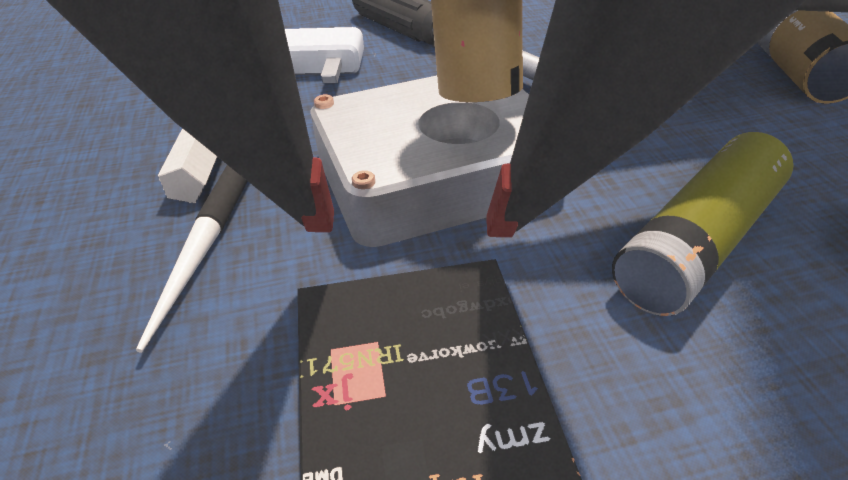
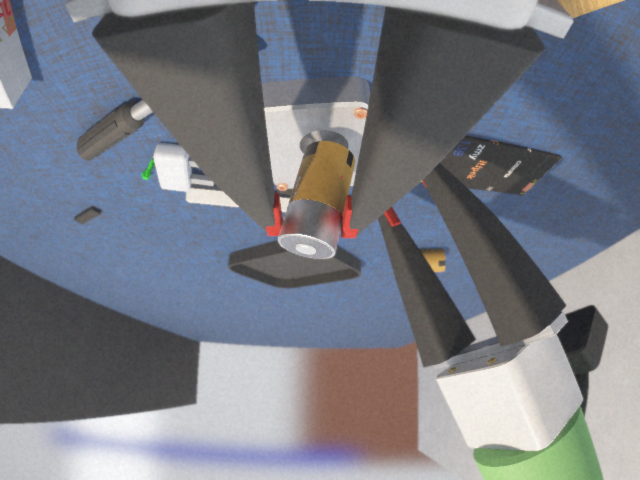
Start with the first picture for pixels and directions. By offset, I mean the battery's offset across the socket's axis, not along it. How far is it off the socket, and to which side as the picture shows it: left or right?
6.7 mm to the right
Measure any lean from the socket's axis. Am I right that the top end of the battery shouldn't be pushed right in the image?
No
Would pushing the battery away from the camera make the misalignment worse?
No
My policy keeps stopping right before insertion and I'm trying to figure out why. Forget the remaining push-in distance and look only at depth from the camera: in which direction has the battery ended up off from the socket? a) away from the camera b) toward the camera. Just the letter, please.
b
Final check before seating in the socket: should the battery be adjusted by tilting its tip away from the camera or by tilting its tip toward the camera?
It should be adjusted by tilting its tip 11° away from the camera.
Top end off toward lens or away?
away
